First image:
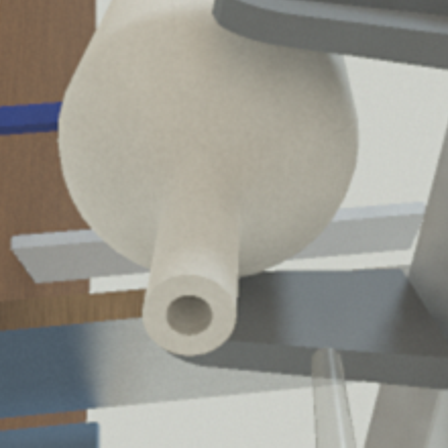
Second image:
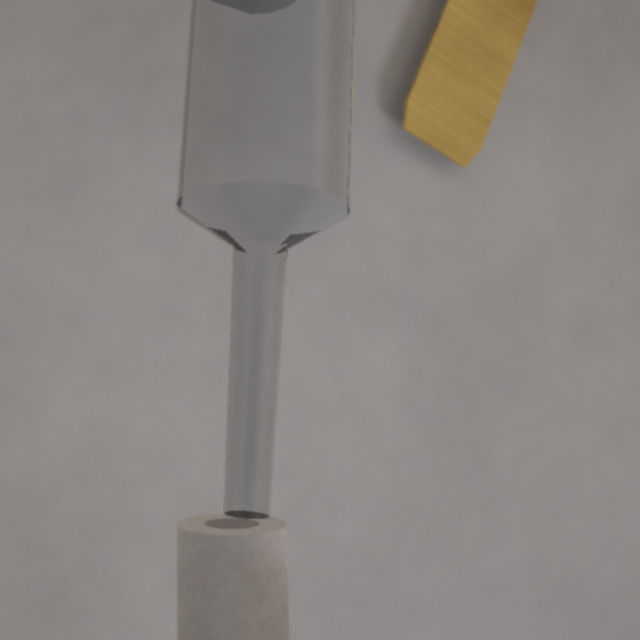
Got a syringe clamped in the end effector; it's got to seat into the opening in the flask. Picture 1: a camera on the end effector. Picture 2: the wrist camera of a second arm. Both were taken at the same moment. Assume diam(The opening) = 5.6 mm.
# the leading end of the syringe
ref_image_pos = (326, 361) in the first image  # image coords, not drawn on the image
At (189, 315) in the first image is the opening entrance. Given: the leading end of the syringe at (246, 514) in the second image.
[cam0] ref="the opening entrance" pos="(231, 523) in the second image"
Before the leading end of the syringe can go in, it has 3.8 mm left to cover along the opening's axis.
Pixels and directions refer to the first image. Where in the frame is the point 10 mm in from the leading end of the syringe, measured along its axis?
(332, 419)
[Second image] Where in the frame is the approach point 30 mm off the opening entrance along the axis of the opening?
(228, 232)
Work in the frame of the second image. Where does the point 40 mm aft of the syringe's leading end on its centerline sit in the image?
(271, 26)
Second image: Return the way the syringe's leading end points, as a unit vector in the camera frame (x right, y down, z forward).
[-0.06, 0.99, -0.14]
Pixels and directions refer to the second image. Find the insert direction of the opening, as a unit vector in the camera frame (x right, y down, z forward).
[0.01, 0.99, -0.13]
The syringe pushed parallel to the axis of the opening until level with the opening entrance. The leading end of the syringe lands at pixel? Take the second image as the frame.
(247, 567)
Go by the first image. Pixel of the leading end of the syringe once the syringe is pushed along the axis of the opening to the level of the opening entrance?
(324, 339)
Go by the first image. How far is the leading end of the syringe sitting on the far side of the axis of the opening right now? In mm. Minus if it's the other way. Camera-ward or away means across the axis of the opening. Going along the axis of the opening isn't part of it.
3
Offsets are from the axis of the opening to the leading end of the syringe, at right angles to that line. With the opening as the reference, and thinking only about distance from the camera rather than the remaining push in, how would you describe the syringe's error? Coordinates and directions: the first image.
Further from the camera than the target
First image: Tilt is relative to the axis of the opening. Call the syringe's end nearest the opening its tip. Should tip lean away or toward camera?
toward
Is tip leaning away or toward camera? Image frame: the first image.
away
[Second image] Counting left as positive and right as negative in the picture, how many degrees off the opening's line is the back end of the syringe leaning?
-4°
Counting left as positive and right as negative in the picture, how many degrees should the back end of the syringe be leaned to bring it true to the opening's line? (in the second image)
4°
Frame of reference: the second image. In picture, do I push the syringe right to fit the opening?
No
